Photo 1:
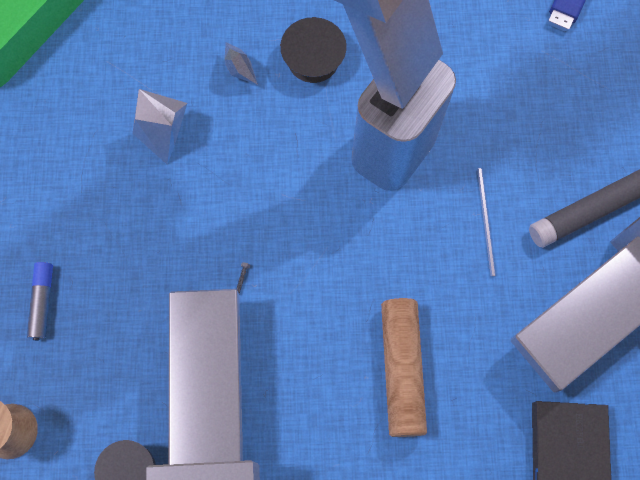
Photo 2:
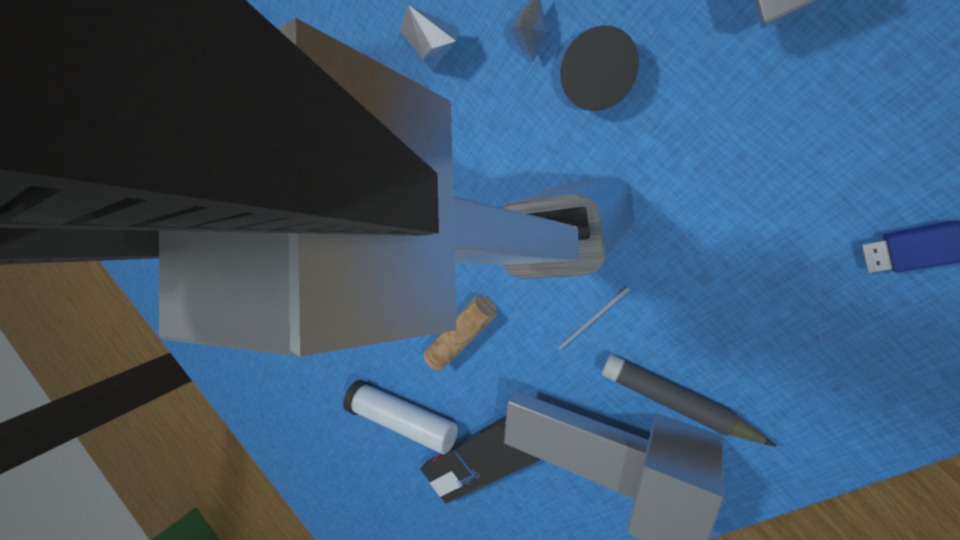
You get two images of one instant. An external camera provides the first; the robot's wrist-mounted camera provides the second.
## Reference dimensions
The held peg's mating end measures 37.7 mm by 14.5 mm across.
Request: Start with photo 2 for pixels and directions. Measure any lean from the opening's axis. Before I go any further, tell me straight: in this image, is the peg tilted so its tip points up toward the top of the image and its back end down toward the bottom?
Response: No

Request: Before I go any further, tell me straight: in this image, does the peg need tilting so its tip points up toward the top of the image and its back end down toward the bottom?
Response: Yes

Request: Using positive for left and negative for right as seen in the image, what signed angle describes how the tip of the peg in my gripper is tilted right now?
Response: -8°

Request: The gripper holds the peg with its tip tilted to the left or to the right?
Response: The tip is tilted to the right.

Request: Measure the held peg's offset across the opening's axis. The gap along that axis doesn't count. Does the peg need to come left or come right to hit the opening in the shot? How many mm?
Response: Left, 1 mm

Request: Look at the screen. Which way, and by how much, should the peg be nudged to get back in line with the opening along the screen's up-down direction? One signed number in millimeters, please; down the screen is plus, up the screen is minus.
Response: -6 mm

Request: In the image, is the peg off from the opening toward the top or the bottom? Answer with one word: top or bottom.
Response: bottom

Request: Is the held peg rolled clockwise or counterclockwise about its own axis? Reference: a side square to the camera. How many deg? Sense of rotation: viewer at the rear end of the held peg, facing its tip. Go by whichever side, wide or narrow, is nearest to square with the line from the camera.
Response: 11° counterclockwise
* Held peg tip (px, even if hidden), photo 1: (412,76)
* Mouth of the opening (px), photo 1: (400,83)
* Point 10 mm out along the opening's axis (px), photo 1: (402,74)
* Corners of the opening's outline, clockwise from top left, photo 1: (409,49), (432,64), (391,117), (368,102)
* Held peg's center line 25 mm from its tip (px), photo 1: (403,48)
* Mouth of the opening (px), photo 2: (547,227)
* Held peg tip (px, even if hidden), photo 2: (538,246)
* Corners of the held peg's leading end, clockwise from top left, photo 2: (503,236), (576,228), (577,258), (504,262)
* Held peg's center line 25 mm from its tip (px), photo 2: (509,243)
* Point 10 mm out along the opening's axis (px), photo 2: (540,231)
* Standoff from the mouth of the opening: 15 mm
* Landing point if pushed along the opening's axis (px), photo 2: (549,239)
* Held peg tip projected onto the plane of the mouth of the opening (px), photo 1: (409,89)

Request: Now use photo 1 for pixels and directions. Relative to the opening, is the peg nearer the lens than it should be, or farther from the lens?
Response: Nearer

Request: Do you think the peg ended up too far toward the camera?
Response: Yes

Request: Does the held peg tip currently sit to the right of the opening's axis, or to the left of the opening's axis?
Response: Right

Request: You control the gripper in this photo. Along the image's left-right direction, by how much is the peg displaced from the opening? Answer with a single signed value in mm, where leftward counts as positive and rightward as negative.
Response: -5 mm
